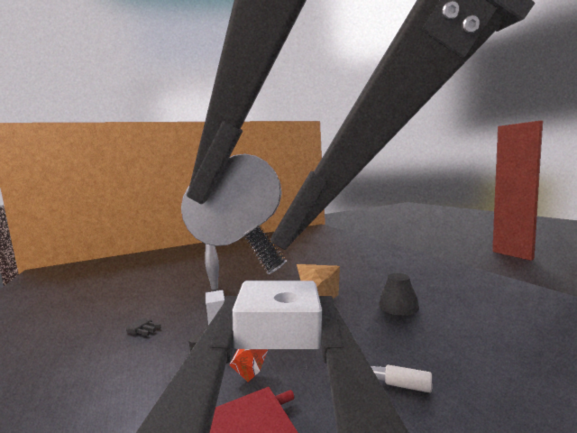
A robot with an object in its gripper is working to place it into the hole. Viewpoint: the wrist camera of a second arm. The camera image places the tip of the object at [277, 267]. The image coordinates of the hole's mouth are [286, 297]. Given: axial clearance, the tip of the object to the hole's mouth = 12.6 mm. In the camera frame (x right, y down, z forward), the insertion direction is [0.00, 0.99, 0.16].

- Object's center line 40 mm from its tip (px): [223, 187]
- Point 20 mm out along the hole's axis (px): [286, 250]
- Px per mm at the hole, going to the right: 2.4
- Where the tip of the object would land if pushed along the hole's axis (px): [277, 296]
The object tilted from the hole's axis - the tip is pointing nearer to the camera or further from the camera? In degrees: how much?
Nearer, 9.7°
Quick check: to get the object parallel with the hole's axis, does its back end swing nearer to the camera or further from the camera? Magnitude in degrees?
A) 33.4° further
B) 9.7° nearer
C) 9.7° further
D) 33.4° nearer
B
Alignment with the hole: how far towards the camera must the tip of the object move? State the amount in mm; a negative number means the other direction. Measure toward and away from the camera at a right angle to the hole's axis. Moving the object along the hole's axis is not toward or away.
1
